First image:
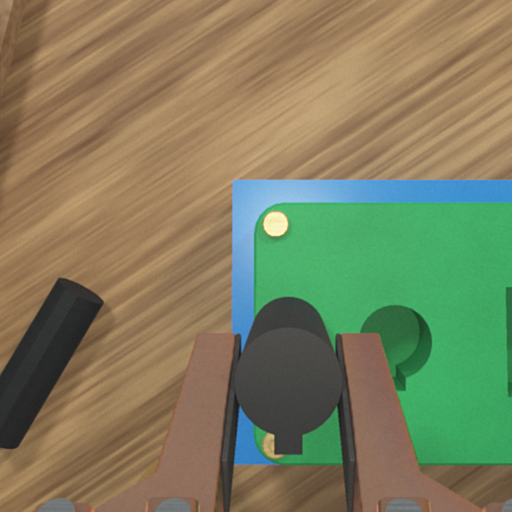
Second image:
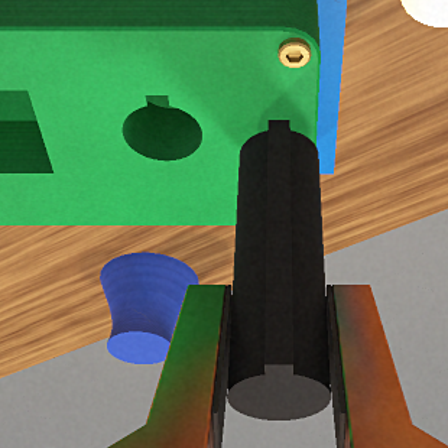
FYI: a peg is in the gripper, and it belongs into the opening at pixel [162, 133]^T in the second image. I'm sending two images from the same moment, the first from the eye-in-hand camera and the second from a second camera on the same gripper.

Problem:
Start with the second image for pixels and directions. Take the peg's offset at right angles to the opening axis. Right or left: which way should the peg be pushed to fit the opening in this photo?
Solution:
It should be pushed to the left.
